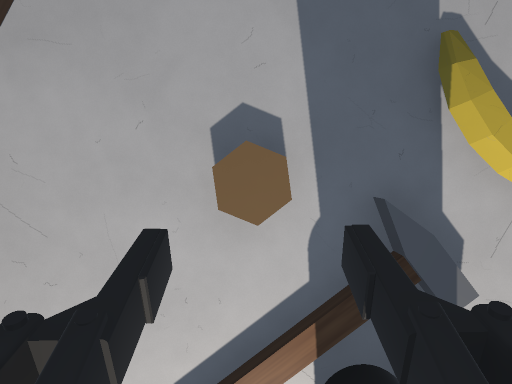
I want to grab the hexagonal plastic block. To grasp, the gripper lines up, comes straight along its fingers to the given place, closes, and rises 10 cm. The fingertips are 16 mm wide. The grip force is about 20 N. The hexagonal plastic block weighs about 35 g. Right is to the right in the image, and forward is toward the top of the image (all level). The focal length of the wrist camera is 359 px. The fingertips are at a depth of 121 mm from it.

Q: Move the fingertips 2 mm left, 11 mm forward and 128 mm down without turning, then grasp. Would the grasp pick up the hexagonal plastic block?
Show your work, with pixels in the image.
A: Open fingertips: [210, 194] and [294, 192]
Their height above the table: 9 mm
Way in: clear.
The fingers overlap it by 12 mm from their tips.
Width at the pads: 50 mm
Once gripped, the pads press on it head-on.
Weight: about 35 g
Center of mass: [252, 183]
The pads can hold that.
Answer: Yes.
